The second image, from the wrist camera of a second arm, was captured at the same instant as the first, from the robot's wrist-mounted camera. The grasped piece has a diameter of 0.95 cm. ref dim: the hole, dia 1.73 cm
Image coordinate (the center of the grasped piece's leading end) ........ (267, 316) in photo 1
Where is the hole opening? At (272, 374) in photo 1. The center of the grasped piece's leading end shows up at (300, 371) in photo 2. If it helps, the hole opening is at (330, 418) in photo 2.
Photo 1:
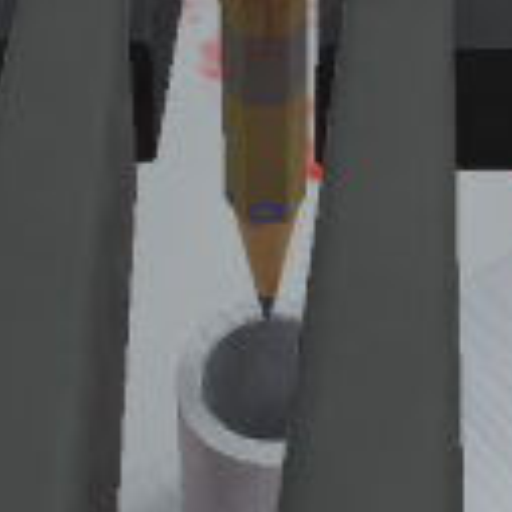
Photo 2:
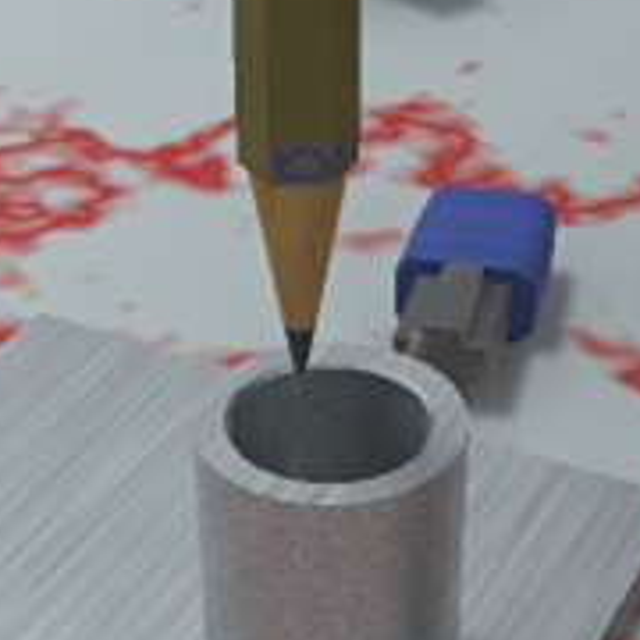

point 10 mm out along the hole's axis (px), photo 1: (273, 317)
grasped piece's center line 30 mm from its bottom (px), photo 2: (297, 36)
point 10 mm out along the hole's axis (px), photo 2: (329, 320)
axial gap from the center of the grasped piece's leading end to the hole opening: 6 mm
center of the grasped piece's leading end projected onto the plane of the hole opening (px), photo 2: (301, 434)
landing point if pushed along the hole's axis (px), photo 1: (266, 352)
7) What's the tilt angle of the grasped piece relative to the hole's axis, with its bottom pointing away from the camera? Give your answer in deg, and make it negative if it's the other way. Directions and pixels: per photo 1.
0
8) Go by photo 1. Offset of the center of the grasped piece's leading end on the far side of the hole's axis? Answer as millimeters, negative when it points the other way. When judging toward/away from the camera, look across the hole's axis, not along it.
3
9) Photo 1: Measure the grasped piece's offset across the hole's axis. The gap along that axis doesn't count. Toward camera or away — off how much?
3 mm away from the camera.
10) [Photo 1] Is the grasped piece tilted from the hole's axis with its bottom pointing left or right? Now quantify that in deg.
right, 1 degree
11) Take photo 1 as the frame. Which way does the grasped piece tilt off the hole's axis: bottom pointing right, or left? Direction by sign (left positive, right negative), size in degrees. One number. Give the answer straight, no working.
-1
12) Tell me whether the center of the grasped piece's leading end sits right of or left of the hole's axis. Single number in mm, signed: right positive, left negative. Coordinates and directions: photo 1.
-1
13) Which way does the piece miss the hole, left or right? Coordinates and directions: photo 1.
left
